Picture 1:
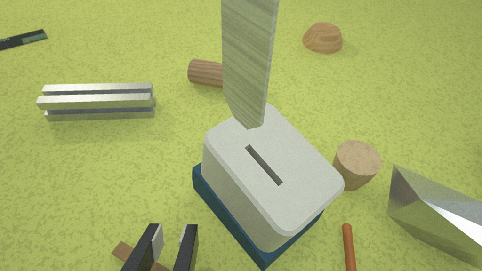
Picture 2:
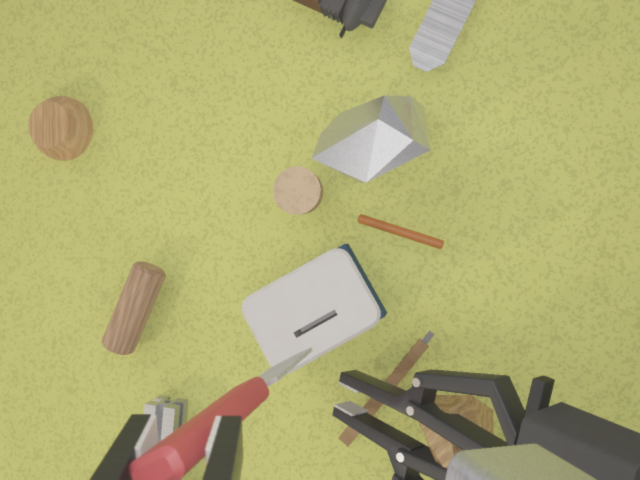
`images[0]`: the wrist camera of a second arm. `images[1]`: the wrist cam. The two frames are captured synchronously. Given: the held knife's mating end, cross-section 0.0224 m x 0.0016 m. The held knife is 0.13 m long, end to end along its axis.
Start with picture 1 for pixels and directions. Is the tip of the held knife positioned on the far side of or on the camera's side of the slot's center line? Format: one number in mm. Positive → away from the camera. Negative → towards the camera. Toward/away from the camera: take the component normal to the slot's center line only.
1
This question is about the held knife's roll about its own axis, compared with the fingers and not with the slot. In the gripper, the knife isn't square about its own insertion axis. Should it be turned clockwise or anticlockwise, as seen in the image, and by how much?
clockwise, 29°
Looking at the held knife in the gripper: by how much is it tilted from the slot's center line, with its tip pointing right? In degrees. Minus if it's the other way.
10
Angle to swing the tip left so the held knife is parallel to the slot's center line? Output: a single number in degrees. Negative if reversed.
10
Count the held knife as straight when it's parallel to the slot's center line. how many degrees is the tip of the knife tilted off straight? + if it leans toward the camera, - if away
+6°
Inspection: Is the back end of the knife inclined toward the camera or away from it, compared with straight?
The back end is inclined 6° away from the camera.
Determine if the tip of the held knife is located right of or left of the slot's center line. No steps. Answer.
left
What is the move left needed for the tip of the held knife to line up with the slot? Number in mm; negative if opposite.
-15
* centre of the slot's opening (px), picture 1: (263, 164)
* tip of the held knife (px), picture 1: (241, 123)
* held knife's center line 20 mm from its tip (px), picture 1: (243, 83)
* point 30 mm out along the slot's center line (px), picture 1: (280, 129)
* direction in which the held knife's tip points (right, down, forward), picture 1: [-0.03, 0.66, 0.75]
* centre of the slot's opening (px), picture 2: (315, 323)
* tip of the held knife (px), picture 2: (295, 355)
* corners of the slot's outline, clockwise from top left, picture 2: (293, 332), (334, 309), (337, 315), (296, 338)
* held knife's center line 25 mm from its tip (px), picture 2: (279, 368)
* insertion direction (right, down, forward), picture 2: [0.05, 0.08, 1.00]
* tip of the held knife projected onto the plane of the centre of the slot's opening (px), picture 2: (299, 349)
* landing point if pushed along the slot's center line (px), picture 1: (233, 151)
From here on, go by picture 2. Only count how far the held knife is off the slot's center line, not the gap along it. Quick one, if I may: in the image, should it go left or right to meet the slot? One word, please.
right
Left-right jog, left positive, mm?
-8 mm
